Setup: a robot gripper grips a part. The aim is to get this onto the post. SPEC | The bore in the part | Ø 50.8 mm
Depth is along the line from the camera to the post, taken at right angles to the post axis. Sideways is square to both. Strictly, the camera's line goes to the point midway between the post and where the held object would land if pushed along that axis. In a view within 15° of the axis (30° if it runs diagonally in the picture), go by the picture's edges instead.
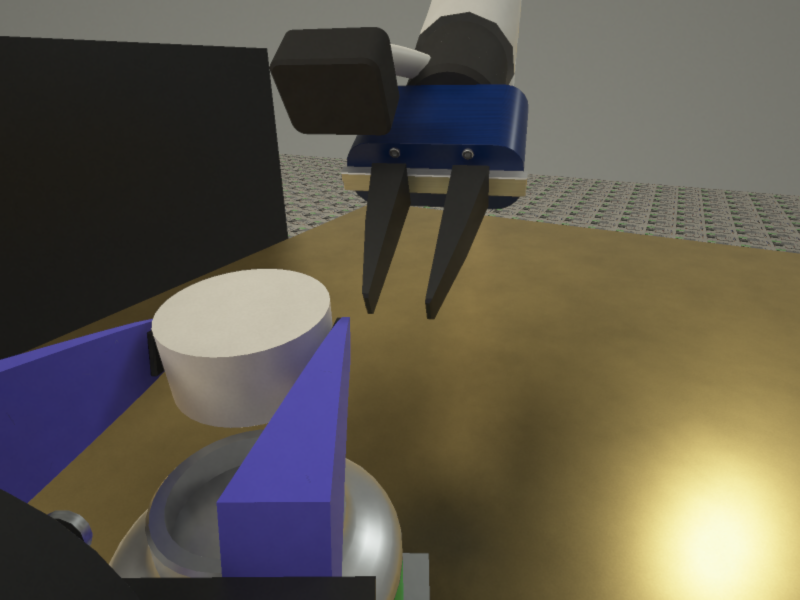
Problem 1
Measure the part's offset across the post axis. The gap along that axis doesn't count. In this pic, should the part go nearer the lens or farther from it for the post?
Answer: Nearer
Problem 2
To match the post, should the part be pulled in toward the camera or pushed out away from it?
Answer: Pulled in
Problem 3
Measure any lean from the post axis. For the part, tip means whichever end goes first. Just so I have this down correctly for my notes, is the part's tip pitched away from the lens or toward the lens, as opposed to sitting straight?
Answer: Away
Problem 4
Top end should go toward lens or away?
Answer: away
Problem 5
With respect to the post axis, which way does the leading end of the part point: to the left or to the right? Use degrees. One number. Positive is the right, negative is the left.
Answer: 2
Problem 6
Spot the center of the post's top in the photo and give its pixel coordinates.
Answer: [248, 489]
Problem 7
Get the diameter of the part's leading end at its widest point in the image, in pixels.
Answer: 166
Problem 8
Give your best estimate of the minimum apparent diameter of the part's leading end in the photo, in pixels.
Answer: 94
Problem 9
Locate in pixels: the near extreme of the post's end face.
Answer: [258, 566]
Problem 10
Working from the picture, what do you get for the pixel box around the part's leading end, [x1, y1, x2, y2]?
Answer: [172, 328, 336, 427]
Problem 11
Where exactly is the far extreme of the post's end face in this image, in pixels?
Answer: [241, 432]
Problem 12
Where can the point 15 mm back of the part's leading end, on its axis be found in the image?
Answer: [250, 335]
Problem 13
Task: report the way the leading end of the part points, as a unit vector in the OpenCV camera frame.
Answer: [0.01, 0.87, 0.49]
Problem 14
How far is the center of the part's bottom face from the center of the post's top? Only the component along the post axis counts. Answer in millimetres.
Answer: 4.0 mm
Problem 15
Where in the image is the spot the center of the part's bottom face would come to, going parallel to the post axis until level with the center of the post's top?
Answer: [258, 381]
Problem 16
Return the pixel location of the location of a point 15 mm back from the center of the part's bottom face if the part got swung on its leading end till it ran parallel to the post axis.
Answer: [251, 333]
